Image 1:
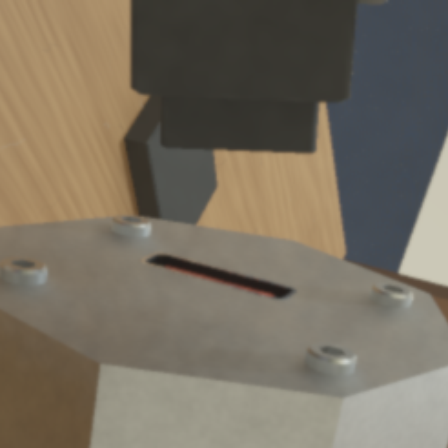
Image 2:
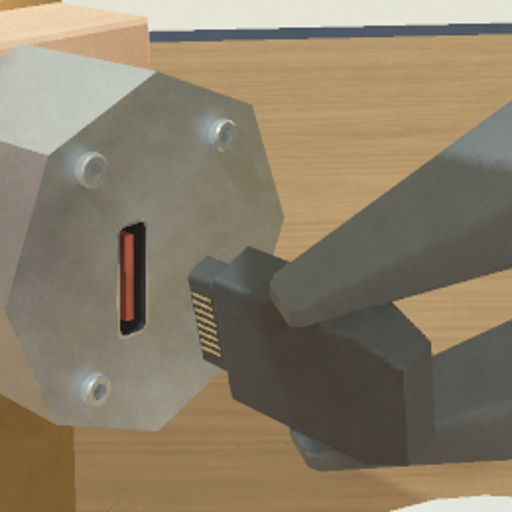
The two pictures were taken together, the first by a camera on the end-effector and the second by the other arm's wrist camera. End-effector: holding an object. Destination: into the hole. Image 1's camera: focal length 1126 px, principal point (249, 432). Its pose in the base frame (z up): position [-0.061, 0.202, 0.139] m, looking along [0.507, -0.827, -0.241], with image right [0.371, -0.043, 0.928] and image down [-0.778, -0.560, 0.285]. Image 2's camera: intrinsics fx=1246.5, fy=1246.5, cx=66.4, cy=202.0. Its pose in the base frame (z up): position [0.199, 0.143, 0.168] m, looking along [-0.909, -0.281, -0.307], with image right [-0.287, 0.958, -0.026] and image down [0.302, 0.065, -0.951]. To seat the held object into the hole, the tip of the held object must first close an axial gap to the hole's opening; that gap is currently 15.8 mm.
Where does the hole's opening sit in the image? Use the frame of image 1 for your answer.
(218, 275)

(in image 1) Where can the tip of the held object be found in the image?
(238, 146)

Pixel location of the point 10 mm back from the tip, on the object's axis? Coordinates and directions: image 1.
(241, 56)

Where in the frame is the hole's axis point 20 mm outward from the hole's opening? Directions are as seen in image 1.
(245, 109)

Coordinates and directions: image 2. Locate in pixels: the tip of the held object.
(205, 308)

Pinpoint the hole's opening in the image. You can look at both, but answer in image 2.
(132, 279)

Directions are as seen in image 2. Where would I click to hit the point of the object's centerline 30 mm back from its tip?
(382, 388)

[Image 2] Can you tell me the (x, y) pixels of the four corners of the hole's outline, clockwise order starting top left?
(118, 228), (145, 220), (146, 328), (120, 337)

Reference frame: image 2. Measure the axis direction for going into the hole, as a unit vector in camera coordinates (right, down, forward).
[-0.64, -0.22, 0.74]

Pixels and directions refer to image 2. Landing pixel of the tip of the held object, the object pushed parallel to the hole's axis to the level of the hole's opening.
(133, 280)

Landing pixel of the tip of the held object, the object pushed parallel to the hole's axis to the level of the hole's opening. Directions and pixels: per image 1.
(217, 275)

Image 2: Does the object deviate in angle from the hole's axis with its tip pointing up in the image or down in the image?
Up

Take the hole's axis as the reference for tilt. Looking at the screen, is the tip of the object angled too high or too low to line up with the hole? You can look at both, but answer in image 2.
Too high

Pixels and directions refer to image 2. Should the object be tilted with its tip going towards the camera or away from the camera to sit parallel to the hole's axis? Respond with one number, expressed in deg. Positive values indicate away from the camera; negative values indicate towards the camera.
+8

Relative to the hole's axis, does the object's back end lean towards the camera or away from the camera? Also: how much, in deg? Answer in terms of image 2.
Away, 8°

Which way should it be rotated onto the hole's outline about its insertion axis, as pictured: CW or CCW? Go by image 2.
CW

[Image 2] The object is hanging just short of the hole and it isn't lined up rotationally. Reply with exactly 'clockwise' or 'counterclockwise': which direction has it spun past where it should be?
counterclockwise
